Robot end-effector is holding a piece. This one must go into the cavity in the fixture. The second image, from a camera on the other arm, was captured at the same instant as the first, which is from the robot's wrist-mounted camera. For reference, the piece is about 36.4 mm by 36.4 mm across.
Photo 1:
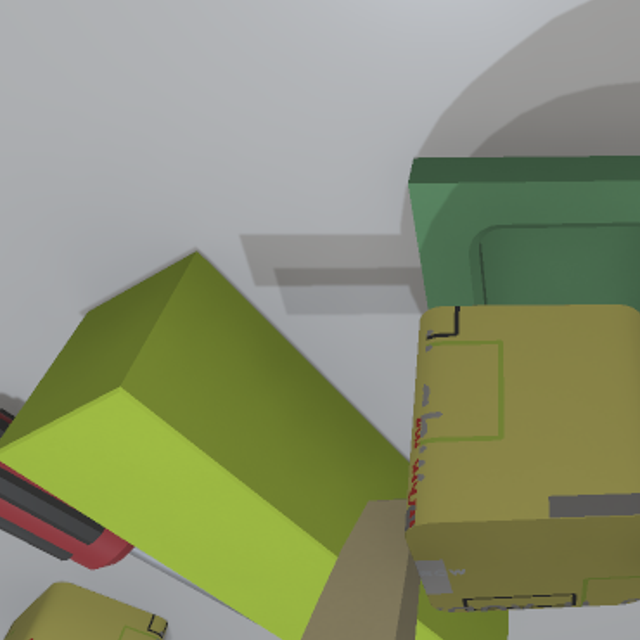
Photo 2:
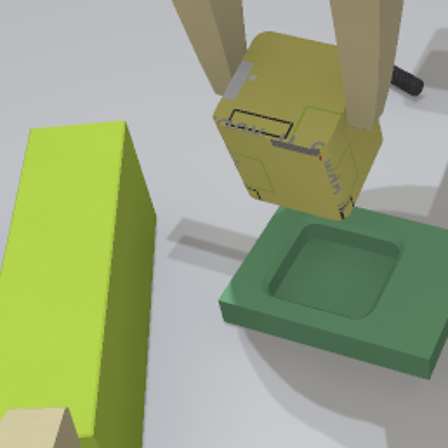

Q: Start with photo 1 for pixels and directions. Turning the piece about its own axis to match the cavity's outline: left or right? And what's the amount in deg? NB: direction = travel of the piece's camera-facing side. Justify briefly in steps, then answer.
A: Across its leading end, its midline runs from (430, 374) to (634, 370)
Matched to the cavity, that would run from (430, 375) to (634, 369)
So it's rolled about 1° right
Final answer: Left, 1 degree
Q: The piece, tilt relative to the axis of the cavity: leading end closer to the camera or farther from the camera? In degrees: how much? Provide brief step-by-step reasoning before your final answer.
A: If it were straight, the piece would be seen about 39° from end-on
It's seen about 54° from end-on
Its rear end leans 54 - 39 = 15° farther from the camera, so its leading end points closer to the camera
Final answer: Closer, 15 degrees
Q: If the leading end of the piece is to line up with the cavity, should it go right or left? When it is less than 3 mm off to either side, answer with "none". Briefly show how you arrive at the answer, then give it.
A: Leading end at (533, 372), cavity at (569, 308)
Gap along the axis ≈ 34.6 mm
Pushed straight in, it lands at (531, 268)
Its miss has a component of 36.0 px left
Scale that way ≈ 4.63 px/mm
Offset = 36.0 / 4.63 = 7.8 mm
Final answer: Right
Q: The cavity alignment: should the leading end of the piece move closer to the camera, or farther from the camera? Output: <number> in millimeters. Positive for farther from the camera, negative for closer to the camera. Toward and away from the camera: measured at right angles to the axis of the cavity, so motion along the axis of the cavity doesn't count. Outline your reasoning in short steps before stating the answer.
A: Photo 1: leading end at (533, 372), cavity at (569, 308)
Photo 2: leading end at (315, 164), cavity at (334, 264)
Let g be the gap along the axis, d the offset away from photo 1's camera, and s the offset to the right in photo 1
s ≈ -7.8 mm
In photo 1 it looks 10.7 mm out along the axis: 0.57 g + 0.82 d + 0.03 s = 10.7
In photo 2 it looks 33.2 mm out along the axis: 0.69 g - 0.65 d - 0.32 s = 33.2
Solving: g = 34.5 mm, d = -10.6 mm
Final answer: 10.6
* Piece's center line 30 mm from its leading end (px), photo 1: (537, 525)
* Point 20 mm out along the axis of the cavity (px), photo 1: (574, 365)
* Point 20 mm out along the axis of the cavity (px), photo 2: (329, 223)
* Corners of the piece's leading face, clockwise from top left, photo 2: (287, 109), (386, 132), (346, 223), (243, 196)
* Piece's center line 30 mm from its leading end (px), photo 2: (295, 104)
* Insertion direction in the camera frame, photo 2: [0.01, 0.62, 0.78]
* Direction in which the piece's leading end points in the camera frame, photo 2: [0.10, 0.41, 0.91]
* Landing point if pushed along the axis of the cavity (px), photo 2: (324, 239)
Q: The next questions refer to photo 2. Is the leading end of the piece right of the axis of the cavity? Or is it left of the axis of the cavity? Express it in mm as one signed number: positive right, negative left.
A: -2.3
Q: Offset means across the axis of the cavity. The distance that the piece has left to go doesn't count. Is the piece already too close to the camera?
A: No
